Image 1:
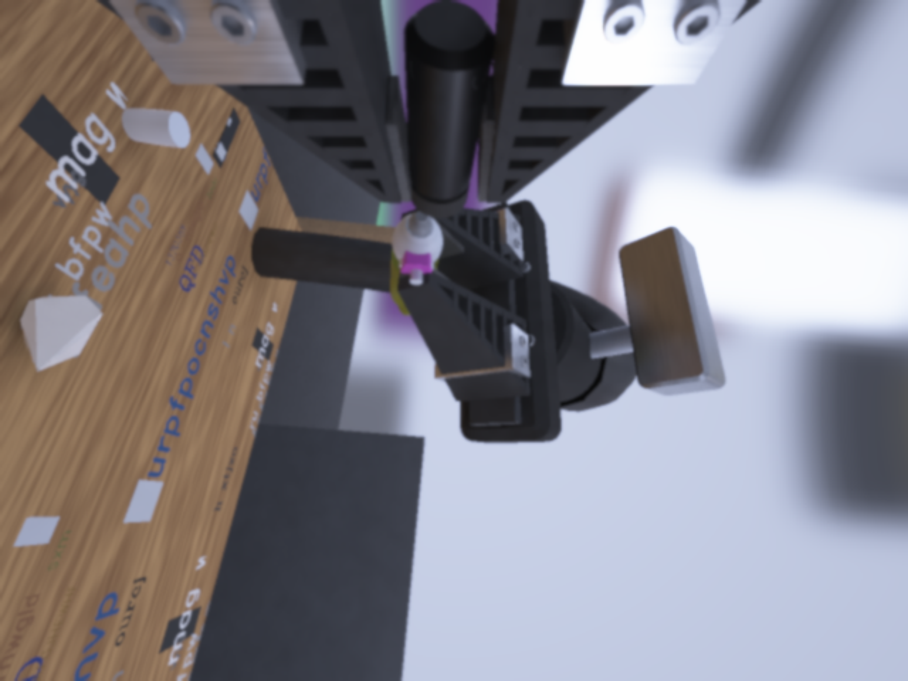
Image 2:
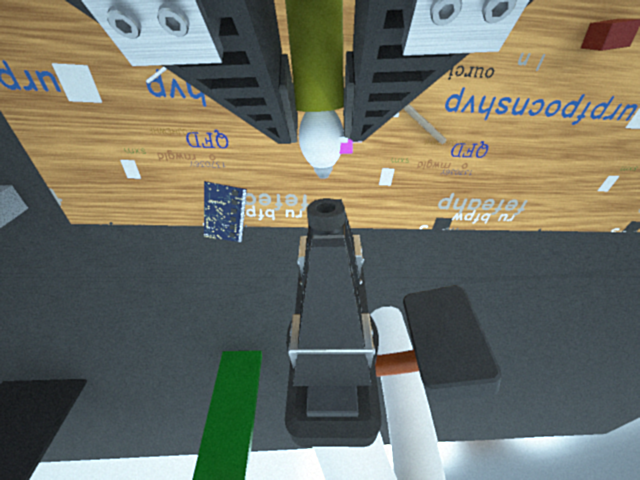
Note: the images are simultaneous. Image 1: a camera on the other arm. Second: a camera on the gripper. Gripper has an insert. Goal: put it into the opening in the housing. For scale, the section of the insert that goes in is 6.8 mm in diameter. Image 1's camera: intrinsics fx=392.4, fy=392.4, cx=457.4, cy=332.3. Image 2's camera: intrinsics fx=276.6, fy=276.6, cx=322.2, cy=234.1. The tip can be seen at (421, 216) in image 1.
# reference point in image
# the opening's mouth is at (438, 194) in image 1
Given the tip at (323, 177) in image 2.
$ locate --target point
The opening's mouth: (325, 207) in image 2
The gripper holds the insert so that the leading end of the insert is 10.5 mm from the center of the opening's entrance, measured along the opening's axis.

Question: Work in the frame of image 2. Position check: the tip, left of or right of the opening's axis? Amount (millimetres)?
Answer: Left, 0.3 mm
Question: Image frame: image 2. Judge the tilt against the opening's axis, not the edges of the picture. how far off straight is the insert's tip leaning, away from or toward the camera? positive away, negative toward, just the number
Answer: -4.9°
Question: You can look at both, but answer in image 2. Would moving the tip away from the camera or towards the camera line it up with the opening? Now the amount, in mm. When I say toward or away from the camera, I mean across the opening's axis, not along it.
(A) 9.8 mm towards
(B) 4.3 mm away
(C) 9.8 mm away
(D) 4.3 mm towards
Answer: D
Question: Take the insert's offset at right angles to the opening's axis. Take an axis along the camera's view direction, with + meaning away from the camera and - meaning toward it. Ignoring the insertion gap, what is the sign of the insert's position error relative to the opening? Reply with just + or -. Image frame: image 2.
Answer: +
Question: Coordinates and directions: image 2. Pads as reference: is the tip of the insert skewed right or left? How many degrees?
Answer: Right, 1.2°
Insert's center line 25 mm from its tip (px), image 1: (414, 258)
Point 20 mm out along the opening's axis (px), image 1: (435, 236)
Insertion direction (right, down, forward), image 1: [0.09, -0.31, -0.95]
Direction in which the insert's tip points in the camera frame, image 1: [0.18, -0.29, -0.94]
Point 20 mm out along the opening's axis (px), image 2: (323, 156)
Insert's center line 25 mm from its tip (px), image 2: (319, 103)
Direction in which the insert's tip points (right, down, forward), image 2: [0.05, 0.84, 0.54]
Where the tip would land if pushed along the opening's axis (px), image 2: (324, 201)
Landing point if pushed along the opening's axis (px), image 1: (421, 191)
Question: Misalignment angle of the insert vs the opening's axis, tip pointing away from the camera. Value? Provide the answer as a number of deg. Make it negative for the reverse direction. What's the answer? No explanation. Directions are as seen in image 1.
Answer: -0.8
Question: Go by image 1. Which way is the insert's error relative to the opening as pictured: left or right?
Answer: Left
